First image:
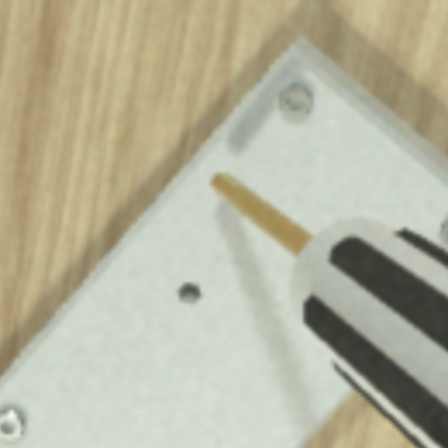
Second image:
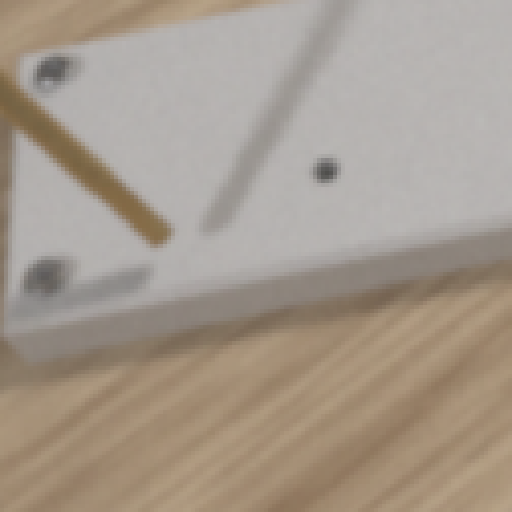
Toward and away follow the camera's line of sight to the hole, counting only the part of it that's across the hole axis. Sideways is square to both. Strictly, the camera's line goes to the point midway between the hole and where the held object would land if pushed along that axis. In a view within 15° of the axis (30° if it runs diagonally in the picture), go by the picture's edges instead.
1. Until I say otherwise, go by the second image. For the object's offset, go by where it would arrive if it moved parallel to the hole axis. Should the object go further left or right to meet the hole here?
right
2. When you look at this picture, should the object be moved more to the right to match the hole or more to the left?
right
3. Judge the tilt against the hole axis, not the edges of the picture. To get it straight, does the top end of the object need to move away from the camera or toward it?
Toward
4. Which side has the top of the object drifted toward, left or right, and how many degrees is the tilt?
Left, 12°
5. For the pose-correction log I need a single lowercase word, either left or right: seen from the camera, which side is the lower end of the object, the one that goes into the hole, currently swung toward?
right
